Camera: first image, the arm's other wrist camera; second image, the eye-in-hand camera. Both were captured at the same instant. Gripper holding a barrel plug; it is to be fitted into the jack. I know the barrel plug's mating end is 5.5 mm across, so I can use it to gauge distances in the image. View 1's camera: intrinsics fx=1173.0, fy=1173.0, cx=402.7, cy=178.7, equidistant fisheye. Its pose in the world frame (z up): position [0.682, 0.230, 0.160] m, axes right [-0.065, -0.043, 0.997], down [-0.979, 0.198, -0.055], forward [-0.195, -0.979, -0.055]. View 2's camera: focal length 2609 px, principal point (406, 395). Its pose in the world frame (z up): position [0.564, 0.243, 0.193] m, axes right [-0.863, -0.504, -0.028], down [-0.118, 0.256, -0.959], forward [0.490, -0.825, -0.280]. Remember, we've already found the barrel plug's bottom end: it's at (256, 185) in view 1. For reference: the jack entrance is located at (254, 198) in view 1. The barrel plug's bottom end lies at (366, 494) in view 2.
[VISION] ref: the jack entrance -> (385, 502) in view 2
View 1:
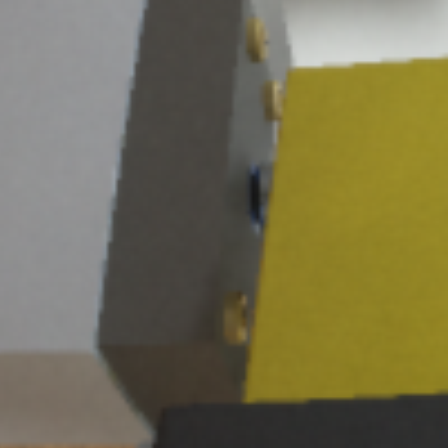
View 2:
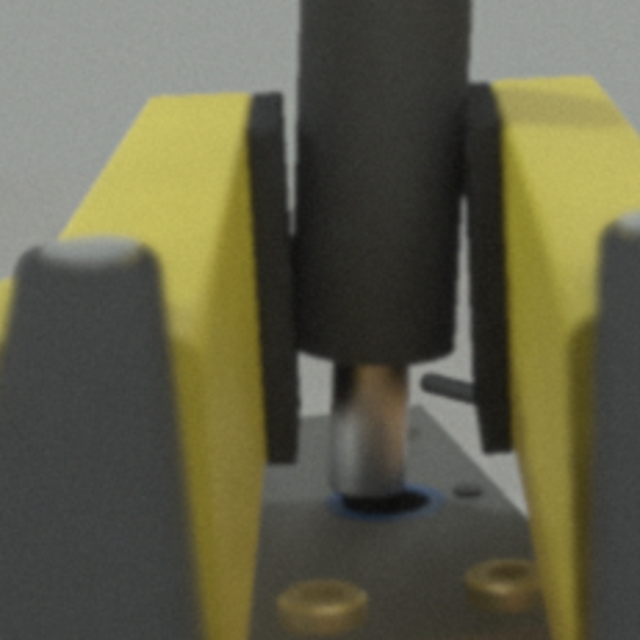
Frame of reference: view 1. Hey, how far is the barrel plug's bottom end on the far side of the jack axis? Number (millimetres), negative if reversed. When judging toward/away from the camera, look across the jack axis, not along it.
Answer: 0
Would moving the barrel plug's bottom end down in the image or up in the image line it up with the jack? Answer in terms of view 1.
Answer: down
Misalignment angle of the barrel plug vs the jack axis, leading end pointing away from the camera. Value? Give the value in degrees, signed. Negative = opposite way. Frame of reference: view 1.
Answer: -2.6
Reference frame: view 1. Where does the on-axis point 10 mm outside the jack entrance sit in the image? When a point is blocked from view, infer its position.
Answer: (338, 194)
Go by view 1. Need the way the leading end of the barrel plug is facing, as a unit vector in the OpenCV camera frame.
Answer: [-1.00, 0.00, 0.01]
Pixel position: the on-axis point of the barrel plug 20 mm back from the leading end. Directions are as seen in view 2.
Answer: (377, 216)
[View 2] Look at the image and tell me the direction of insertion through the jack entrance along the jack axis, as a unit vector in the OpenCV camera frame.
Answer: [0.03, 0.96, 0.28]
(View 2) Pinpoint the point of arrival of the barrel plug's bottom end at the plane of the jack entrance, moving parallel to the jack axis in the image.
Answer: (366, 498)
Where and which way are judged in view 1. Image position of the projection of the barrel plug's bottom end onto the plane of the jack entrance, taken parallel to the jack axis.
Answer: (253, 185)
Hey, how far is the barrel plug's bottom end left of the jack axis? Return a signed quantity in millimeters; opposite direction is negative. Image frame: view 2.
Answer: 1
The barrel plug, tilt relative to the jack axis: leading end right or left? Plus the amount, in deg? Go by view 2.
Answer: 4.1° left
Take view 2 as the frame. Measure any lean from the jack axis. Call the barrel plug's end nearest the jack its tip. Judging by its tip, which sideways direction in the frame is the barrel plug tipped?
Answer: Left
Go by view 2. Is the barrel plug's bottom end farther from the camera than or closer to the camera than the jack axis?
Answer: farther
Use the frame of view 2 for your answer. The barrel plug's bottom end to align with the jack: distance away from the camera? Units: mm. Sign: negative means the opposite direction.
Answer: -1
